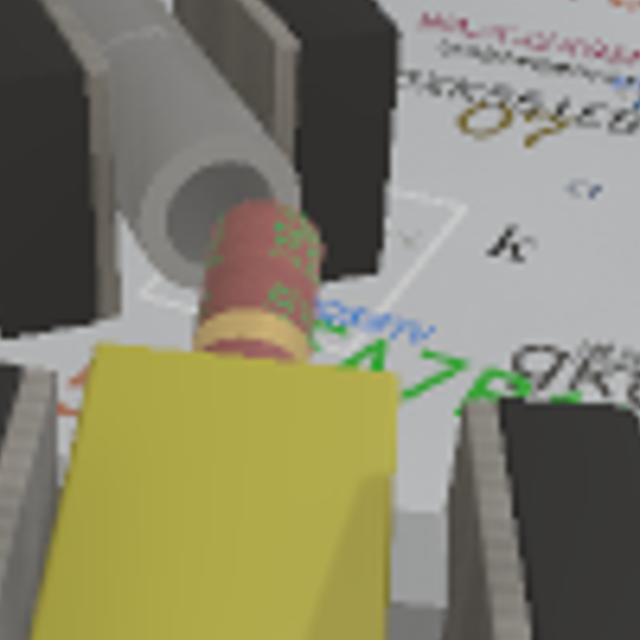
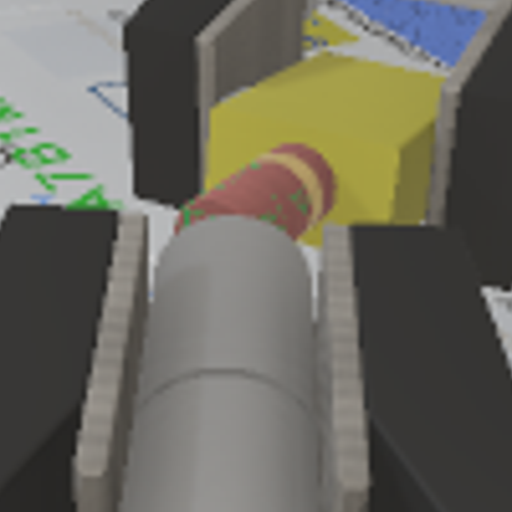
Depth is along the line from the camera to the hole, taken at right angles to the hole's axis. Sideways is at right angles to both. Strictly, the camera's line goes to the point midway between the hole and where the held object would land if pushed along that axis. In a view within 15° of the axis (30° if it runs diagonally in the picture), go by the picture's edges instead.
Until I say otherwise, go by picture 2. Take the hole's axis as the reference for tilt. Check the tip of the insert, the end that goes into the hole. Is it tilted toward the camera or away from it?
Toward the camera
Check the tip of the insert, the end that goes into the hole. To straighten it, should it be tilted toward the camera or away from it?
Away from it
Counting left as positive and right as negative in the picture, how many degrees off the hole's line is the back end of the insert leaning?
-25°
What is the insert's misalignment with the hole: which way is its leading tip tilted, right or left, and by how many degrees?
Left, 25 degrees
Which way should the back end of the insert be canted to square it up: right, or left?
It should be canted left.
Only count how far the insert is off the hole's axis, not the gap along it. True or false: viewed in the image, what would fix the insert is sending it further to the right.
True
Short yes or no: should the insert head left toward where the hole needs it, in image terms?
No
